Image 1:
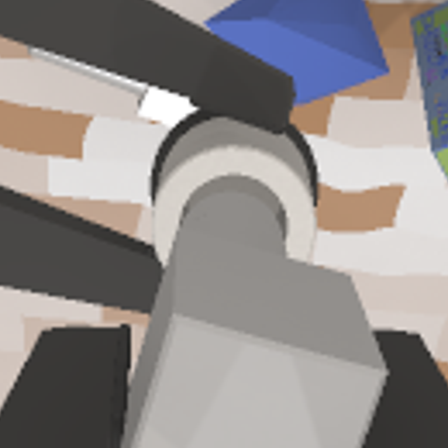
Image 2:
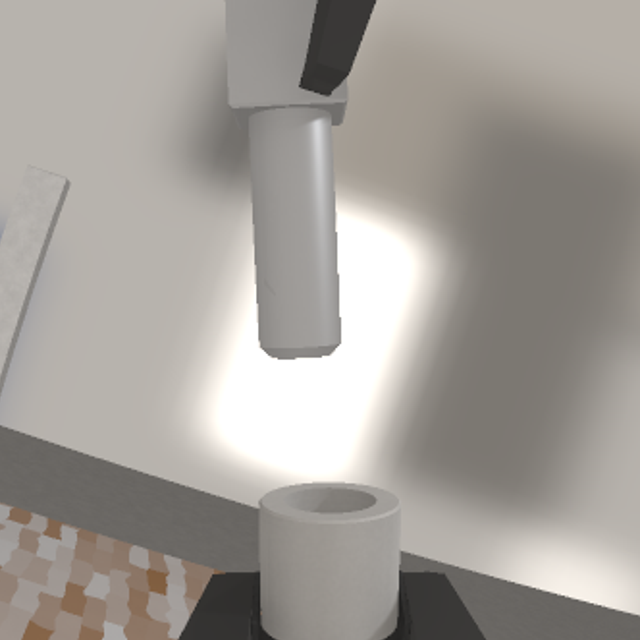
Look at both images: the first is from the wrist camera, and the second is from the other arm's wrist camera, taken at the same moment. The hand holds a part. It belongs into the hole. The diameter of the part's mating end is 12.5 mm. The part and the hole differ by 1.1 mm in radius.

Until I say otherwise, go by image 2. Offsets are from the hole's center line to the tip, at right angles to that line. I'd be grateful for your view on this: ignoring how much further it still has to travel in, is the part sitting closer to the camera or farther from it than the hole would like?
closer
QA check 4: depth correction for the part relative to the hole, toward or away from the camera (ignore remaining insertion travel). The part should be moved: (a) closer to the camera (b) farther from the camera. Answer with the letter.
b
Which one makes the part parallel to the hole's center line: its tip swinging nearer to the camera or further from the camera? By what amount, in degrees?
further, 1 degree
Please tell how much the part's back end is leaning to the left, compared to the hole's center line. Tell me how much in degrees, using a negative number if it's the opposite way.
3
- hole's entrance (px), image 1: [233, 226]
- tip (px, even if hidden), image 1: [229, 239]
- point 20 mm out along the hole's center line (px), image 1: [232, 271]
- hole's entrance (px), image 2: [330, 499]
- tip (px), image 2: [300, 356]
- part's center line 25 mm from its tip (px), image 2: [293, 190]
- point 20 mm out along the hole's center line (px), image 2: [330, 373]
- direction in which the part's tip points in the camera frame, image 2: [0.05, 0.99, 0.15]
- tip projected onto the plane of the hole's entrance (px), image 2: [301, 502]
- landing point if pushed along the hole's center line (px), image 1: [231, 192]
